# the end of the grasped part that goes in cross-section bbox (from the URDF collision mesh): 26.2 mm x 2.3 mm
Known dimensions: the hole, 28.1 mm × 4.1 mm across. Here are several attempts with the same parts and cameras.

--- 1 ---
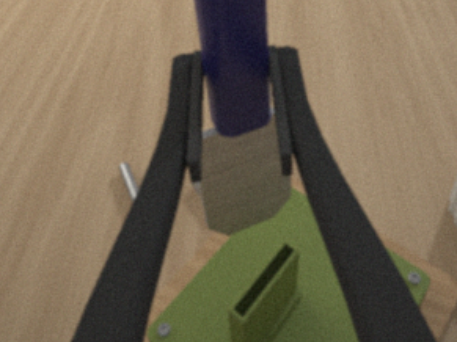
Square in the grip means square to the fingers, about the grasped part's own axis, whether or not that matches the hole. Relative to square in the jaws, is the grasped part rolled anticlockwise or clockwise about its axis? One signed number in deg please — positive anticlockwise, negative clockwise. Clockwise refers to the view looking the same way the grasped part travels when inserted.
20
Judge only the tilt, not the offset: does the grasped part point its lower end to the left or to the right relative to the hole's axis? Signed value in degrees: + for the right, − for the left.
2
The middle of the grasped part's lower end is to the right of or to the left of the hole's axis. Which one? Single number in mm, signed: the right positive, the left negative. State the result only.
-4
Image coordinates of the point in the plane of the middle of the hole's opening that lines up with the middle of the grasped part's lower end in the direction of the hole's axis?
(251,267)

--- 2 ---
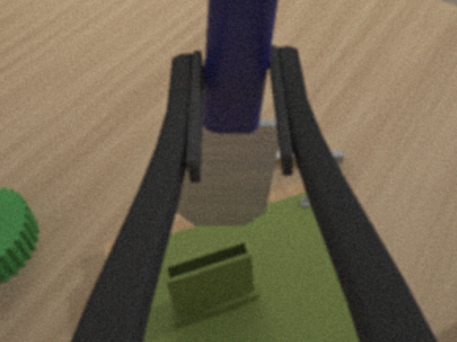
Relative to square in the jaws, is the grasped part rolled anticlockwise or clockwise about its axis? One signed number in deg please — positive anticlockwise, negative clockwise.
0
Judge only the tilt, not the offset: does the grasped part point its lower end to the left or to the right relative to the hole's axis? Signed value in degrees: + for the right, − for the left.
-8
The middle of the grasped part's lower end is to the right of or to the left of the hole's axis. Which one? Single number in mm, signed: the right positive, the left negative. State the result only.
6
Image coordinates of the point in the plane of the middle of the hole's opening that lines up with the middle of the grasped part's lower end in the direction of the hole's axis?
(226,270)

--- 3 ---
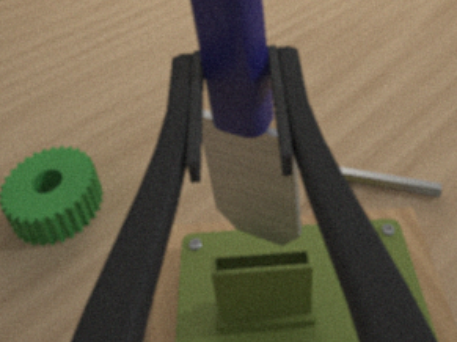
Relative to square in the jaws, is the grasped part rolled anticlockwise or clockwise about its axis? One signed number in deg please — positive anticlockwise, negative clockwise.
-28
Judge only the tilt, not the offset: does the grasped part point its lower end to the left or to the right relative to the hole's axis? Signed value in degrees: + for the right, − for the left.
2
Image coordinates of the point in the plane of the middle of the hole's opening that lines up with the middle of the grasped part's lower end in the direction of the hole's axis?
(261,252)

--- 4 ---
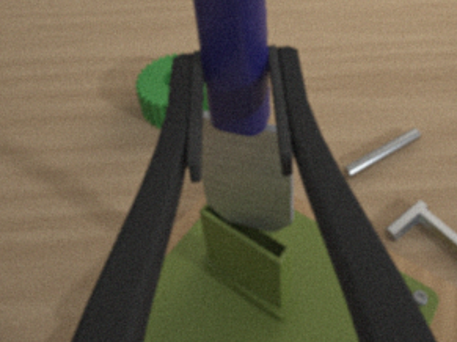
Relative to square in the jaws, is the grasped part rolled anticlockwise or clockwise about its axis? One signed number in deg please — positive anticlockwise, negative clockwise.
-21
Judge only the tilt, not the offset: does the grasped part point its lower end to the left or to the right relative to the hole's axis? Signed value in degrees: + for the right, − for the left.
0
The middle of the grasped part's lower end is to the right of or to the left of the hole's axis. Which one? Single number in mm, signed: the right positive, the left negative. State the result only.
2
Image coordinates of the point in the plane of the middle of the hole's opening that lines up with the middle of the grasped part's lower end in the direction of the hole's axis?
(250,225)

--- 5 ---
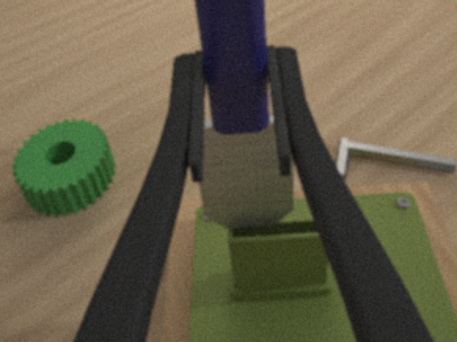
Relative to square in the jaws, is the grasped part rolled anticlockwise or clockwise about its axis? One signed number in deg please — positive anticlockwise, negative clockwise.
0
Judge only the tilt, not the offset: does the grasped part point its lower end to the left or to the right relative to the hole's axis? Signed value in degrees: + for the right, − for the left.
0
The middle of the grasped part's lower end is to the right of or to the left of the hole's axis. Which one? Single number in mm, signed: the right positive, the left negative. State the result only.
-8
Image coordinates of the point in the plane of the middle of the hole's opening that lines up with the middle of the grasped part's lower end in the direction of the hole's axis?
(250,225)
